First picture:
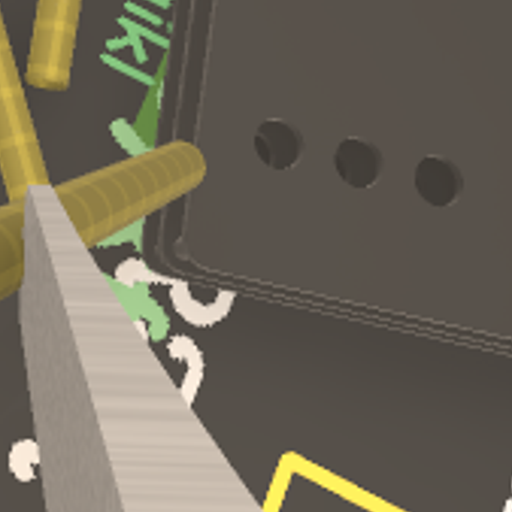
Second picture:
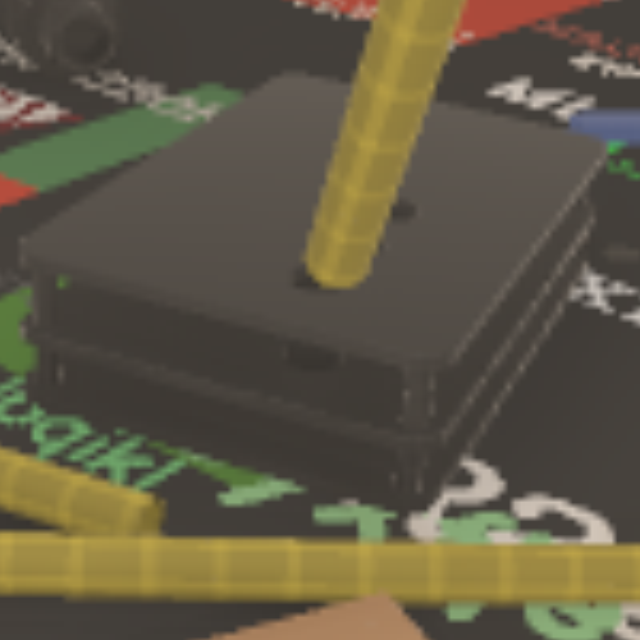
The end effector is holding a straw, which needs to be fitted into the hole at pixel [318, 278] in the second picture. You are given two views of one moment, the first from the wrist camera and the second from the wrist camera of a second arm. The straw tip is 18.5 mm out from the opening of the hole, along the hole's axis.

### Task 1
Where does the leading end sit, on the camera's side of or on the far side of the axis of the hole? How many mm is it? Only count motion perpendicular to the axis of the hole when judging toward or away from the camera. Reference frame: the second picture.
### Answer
31.1 mm to the camera's side
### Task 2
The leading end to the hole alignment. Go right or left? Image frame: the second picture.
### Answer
Left
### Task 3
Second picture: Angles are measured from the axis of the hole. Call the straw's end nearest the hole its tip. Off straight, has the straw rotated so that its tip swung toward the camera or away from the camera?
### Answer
Away from the camera
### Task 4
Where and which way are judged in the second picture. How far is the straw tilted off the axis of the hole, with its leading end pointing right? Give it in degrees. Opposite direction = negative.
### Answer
-7
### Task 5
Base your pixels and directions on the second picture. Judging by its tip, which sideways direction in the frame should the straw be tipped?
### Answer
Right
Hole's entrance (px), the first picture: [279, 143]
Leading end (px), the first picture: [180, 166]
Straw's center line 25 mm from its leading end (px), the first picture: [155, 177]
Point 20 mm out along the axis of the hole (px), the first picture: [317, 130]
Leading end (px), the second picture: [337, 260]
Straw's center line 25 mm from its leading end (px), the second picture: [366, 170]
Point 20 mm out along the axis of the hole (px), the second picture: [325, 178]
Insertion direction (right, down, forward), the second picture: [-0.08, 0.85, 0.52]
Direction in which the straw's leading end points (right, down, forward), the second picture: [-0.18, 0.44, 0.88]
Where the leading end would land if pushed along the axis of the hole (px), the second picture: [328, 360]
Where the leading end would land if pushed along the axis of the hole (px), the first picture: [152, 176]
